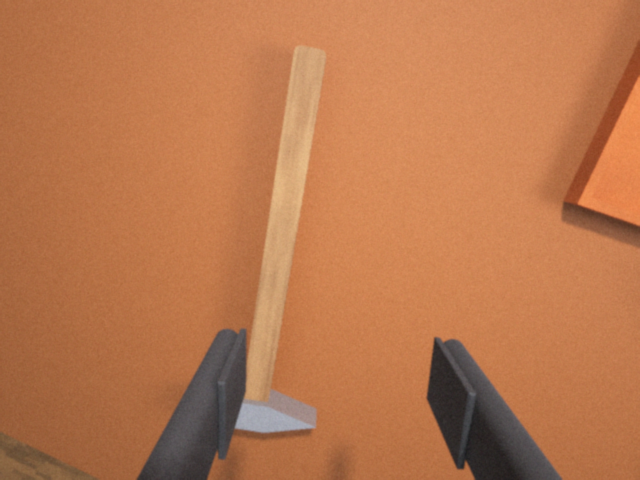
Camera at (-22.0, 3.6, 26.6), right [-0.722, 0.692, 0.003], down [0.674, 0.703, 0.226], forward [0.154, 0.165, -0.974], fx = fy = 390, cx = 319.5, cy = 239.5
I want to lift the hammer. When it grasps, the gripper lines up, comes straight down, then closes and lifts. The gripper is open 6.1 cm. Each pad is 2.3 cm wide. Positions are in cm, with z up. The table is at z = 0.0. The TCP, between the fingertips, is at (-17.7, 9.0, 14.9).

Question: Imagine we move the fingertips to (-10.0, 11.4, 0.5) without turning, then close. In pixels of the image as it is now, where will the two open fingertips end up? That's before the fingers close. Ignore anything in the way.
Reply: (233, 344) and (316, 348)

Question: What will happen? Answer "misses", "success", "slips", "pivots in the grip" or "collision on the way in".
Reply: success
